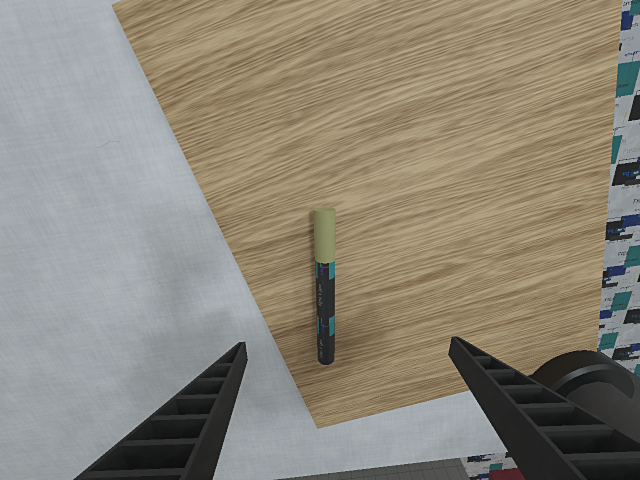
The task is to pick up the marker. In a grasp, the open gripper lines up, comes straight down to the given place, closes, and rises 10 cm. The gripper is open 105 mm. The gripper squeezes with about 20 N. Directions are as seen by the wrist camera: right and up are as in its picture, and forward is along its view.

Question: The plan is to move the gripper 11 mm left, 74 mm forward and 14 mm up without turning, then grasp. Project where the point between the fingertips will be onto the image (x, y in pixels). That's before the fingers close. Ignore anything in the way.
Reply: (325, 290)

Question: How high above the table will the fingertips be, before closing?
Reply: 9 mm

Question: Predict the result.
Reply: It's held firmly, and lifts cleanly.

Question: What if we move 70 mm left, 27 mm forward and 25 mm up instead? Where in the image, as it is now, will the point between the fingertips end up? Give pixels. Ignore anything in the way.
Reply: (233, 288)

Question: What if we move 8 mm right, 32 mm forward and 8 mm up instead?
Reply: (356, 313)
